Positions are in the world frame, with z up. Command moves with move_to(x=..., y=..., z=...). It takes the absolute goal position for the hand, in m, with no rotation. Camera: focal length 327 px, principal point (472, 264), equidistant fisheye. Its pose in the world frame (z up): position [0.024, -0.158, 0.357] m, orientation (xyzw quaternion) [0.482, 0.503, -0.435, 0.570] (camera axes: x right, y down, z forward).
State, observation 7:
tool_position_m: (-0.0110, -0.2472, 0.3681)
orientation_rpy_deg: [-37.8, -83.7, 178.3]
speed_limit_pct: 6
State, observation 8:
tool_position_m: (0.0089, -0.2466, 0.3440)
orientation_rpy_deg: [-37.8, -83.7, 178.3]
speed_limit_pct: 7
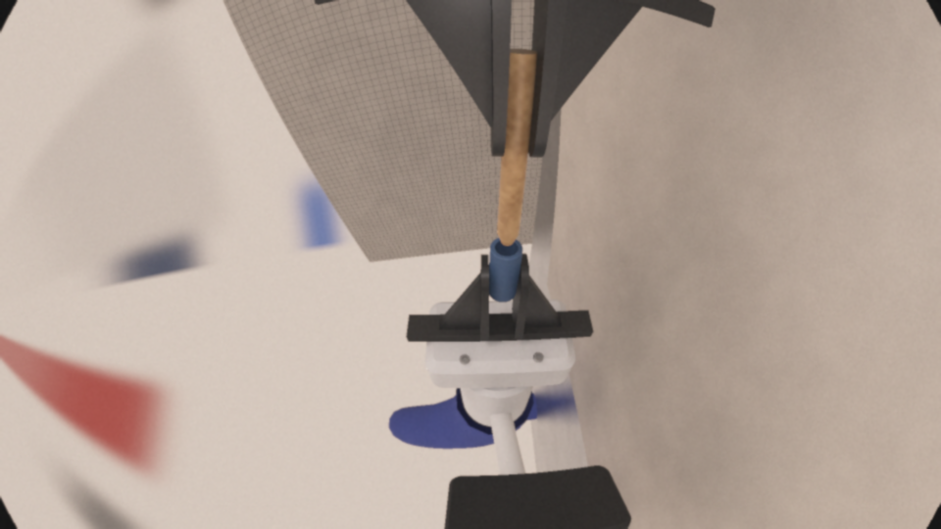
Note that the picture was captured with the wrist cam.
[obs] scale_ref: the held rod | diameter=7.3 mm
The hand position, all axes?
(0.0089, -0.2466, 0.3440)

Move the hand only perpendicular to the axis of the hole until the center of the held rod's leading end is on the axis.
move_to(x=0.0089, y=-0.2466, z=0.3440)
